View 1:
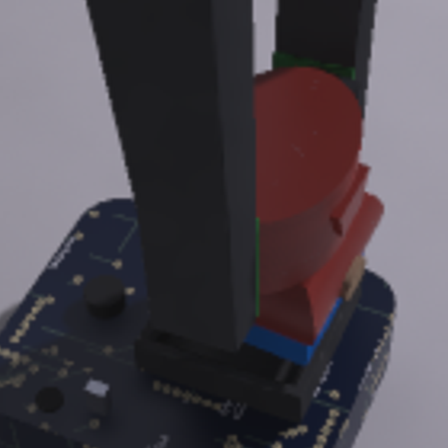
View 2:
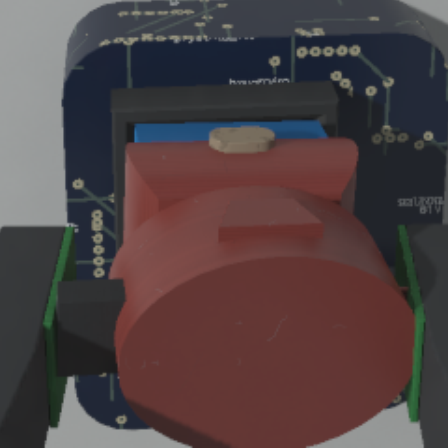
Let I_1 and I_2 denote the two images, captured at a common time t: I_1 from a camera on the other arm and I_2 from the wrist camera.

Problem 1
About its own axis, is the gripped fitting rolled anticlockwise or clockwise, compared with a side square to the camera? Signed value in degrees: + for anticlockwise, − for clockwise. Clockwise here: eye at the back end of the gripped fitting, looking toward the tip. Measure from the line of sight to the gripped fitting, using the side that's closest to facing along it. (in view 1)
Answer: -23

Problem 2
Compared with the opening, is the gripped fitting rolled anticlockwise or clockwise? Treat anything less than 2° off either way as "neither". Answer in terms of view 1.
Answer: clockwise

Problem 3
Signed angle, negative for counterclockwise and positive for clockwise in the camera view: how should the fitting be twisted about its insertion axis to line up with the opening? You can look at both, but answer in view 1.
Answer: -3°

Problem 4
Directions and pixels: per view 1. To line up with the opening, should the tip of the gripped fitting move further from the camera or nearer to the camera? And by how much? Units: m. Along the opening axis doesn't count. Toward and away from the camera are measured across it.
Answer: 0.000 m

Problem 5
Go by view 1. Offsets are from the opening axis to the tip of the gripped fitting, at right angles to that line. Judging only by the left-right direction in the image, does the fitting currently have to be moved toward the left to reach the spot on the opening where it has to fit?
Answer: Yes

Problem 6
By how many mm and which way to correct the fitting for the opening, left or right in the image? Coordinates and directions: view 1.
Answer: 3 mm left

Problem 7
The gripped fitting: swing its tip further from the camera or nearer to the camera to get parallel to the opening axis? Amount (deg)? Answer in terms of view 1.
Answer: nearer, 4°

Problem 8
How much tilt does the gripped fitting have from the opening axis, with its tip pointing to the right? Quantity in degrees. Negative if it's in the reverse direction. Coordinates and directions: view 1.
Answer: -1

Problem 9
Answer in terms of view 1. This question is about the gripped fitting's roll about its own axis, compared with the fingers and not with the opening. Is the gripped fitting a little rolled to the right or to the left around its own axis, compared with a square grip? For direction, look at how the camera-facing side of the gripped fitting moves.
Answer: left
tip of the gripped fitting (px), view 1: x=270, y=290
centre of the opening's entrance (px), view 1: x=250, y=306
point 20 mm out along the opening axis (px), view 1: x=250, y=229
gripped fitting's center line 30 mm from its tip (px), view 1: x=275, y=178
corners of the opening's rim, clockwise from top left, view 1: x=214, y=237, x=343, y=276, x=291, y=381, x=155, y=336
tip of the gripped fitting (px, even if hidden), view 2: x=222, y=203
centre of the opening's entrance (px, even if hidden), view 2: x=226, y=207
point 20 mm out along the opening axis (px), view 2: x=239, y=283
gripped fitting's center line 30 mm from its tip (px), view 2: x=259, y=316
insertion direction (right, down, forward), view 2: [-0.15, -0.34, 0.93]
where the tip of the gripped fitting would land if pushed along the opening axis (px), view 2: x=219, y=186
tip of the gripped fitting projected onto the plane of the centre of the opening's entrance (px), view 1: x=270, y=307
